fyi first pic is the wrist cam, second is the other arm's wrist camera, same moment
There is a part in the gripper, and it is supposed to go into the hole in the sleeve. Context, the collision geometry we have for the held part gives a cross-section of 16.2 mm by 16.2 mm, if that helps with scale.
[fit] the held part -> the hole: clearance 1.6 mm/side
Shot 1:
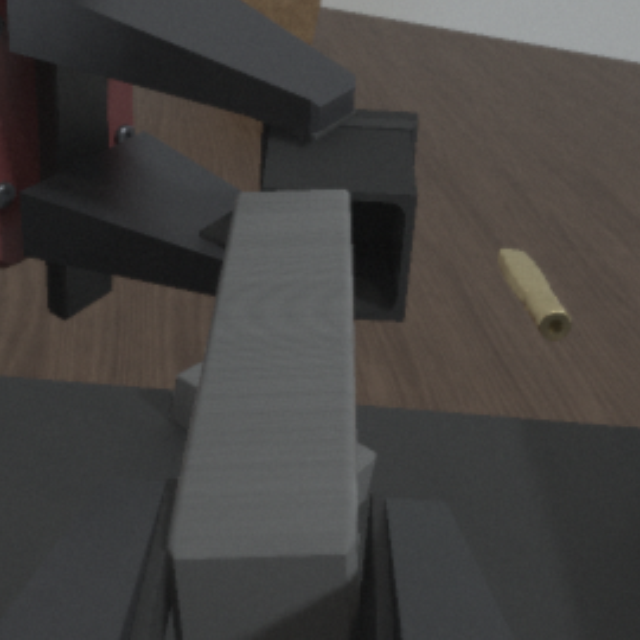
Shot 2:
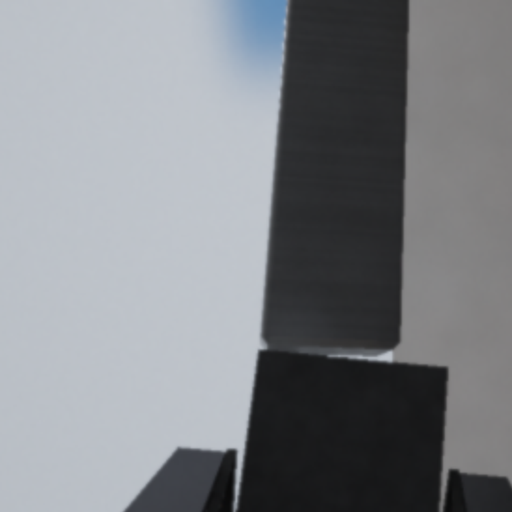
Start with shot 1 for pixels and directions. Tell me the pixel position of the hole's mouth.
(335, 256)
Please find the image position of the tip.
(295, 237)
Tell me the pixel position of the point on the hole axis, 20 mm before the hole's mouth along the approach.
(335, 346)
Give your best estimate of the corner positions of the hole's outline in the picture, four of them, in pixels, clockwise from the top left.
(271, 196), (407, 203), (395, 314), (266, 307)
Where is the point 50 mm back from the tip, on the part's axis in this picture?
(274, 496)
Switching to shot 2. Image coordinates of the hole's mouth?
(353, 363)
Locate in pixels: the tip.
(326, 351)
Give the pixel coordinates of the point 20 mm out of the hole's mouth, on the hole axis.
(368, 213)
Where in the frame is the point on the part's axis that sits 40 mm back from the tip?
(342, 53)
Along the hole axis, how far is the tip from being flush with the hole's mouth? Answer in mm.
0.8 mm
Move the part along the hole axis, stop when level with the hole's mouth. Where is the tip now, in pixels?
(325, 357)
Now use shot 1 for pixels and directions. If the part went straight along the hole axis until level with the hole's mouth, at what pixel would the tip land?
(295, 234)
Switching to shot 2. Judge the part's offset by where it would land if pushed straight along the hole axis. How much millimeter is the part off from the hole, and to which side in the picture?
3.5 mm to the left
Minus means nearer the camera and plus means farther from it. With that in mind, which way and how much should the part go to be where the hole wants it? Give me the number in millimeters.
+6.0 mm
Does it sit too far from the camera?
No.
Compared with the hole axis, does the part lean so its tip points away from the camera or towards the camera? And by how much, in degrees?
Away, 0.2°
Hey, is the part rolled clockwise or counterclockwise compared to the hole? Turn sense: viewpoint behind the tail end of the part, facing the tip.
Counterclockwise
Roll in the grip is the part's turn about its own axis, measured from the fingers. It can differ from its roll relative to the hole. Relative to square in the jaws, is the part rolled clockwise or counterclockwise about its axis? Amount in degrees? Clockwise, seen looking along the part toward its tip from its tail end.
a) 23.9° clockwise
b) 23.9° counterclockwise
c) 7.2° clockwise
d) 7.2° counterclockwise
d
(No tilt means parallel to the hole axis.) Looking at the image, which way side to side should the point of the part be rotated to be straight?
Left
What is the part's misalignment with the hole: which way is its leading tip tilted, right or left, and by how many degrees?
Right, 3.3 degrees
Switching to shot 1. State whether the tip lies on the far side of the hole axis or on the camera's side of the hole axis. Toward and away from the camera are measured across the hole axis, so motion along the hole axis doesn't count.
Camera's side
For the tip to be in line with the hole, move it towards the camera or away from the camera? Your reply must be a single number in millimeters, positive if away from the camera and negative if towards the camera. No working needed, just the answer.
3.6
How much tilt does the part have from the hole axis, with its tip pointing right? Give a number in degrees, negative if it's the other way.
0.2
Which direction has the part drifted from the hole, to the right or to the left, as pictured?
It has drifted to the left.
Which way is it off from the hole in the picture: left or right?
Left
